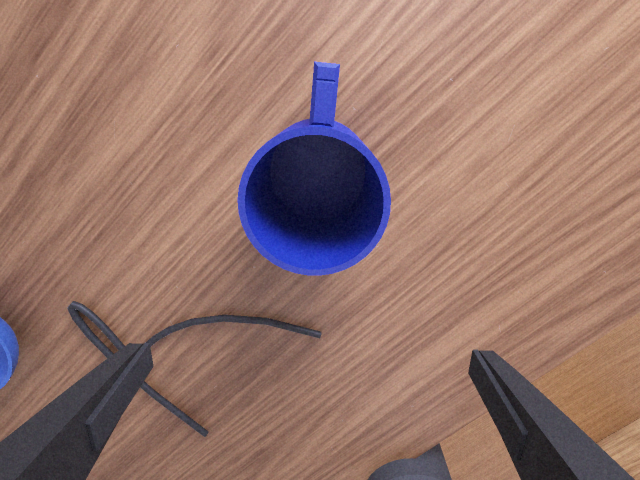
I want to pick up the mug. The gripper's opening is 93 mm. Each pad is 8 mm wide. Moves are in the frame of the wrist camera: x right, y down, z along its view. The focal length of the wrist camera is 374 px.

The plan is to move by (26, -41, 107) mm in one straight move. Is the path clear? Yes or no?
No

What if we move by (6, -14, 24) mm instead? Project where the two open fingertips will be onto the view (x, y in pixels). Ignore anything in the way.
(200, 295) and (460, 300)

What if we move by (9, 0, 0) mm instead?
(182, 354) and (499, 360)

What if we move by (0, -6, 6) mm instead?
(160, 330) and (462, 336)
